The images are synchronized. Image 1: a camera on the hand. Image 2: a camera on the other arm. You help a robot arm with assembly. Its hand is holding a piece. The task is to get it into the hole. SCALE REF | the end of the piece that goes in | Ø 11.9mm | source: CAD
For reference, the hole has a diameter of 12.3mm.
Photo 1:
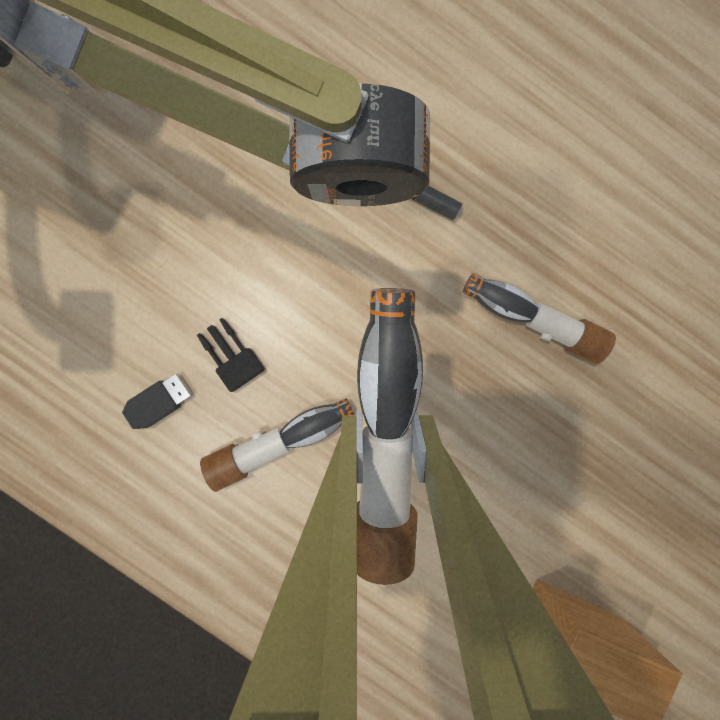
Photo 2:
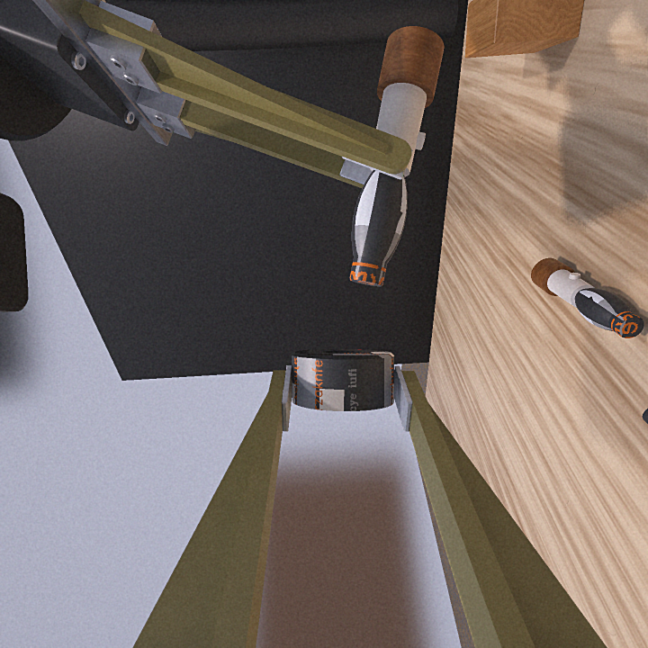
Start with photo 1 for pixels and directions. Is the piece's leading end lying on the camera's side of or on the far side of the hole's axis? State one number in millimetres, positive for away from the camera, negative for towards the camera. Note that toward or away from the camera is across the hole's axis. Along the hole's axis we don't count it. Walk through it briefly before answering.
Photo 1: tip at [393, 290], hole at [361, 188]
Photo 2: tip at [365, 283], hole at [341, 351]
Let g be the gap along the axis, d the offset away from photo 1's camera, and s the offset to the right in photo 1
s ≈ 8.1 mm
In photo 1 it looks 25.1 mm out along the axis: 0.96 g + 0.29 d - 0.01 s = 25.1
In photo 2 it looks 8.4 mm across the axis (right is positive): 1.0 d - 0.1 s = 8.4
Solving: g = 23.4 mm, d = 9.2 mm
Answer: 9.2
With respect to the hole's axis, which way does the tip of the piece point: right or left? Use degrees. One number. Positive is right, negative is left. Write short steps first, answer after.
Tip at [393, 290]
50 mm back along its center line: [386, 462]
If it were straight, that would be at [391, 477]
The difference has a component of 4.3 px left
At about 3.57 px/mm, that's 4.3 / 3.57 = 1.2 mm
Its back end leans asin(1.2 / 50) = 1° that way, so its tip points right
Answer: 1
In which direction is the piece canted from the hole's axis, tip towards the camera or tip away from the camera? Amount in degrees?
11 degrees towards
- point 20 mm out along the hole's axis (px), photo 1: [361, 272]
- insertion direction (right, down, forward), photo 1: [0.00, -1.00, -0.06]
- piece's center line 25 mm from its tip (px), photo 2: [380, 212]
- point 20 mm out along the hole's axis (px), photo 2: [341, 291]
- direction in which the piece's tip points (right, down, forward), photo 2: [-0.20, 0.98, 0.02]
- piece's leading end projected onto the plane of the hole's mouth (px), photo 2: [365, 350]
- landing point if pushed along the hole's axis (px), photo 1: [393, 198]
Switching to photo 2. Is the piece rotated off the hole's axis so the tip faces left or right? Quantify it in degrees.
11 degrees left
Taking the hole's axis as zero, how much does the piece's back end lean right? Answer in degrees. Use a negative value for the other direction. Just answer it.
11
